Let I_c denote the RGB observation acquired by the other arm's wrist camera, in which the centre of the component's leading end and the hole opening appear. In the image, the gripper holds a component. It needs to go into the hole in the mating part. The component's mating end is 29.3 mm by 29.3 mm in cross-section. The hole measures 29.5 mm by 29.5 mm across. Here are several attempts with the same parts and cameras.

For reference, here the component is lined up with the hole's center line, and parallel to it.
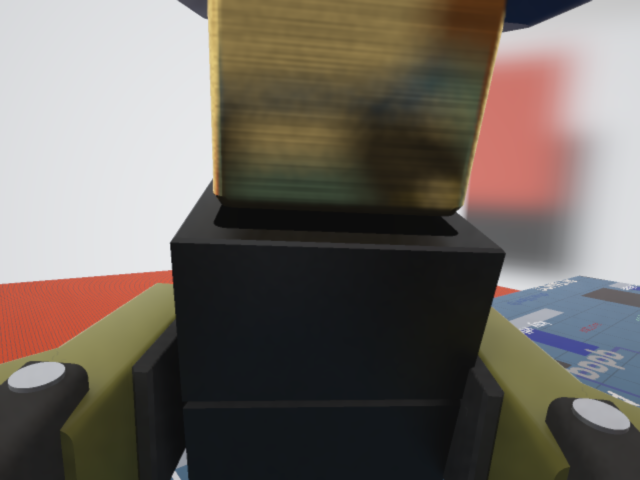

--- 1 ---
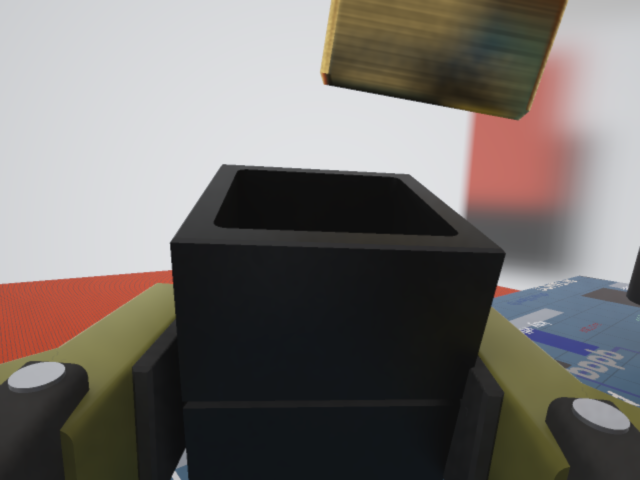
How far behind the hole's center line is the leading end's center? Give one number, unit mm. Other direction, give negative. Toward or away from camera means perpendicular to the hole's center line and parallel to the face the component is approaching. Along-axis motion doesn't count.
+15
